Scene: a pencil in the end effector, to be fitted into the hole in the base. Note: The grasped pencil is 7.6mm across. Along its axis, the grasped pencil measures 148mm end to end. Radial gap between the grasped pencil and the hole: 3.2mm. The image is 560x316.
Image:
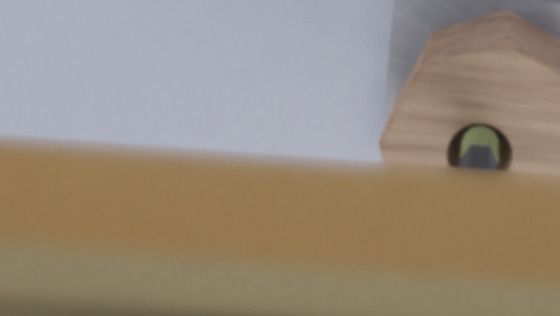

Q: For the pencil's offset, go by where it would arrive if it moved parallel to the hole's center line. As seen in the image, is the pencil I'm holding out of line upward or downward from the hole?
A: upward
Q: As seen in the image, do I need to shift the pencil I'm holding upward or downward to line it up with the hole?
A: downward
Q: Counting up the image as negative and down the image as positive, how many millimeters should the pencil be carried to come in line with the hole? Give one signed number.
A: +3.0 mm
